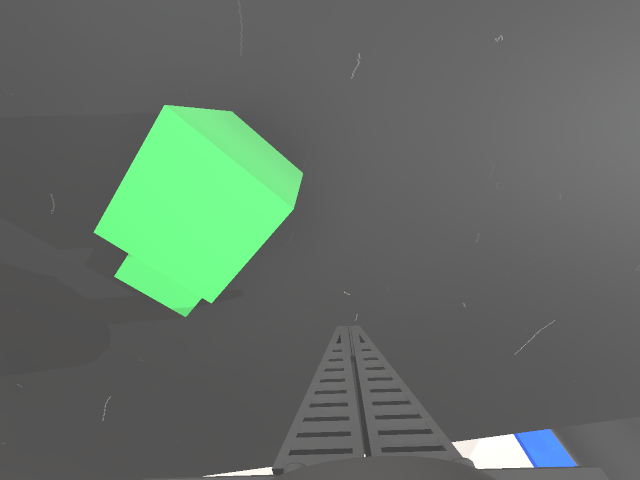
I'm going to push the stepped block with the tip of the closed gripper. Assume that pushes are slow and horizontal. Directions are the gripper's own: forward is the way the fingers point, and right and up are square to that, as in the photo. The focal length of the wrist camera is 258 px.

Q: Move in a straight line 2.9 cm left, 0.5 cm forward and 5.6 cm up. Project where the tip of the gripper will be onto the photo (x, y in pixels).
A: [265, 206]

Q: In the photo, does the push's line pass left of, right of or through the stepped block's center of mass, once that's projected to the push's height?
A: Right of it

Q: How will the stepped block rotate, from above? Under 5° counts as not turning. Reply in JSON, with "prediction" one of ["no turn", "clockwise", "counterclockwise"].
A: {"prediction": "counterclockwise"}
